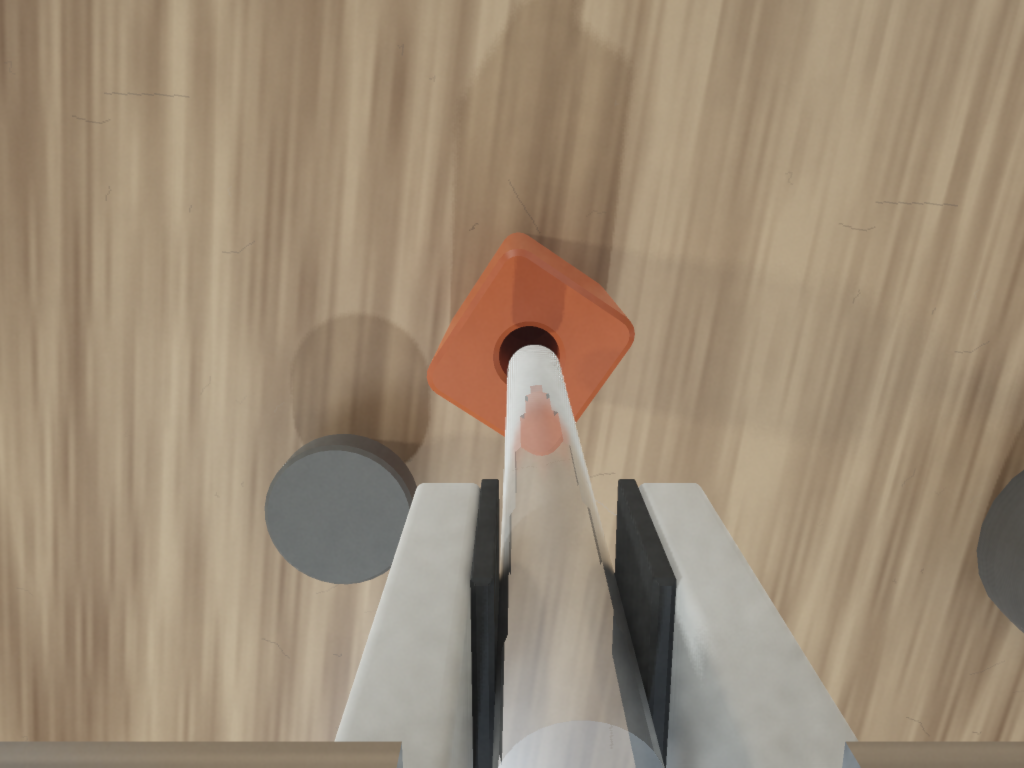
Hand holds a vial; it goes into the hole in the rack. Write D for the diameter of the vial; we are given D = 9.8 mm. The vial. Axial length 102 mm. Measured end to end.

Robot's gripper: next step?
Move the vial 0.8 mm left. Then guide it straight in.
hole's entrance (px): (529, 357)
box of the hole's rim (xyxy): [498, 327, 560, 386]
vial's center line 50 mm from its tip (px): (544, 465)
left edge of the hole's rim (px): (498, 357)
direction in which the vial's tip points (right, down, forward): [0.00, -0.24, 0.97]
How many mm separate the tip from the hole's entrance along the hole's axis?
Can't tell exactly when looking along the axis: roughly 2 to 18 mm. A look from the side would settle it.
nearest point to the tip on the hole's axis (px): (530, 366)
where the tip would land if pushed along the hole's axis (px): (533, 360)
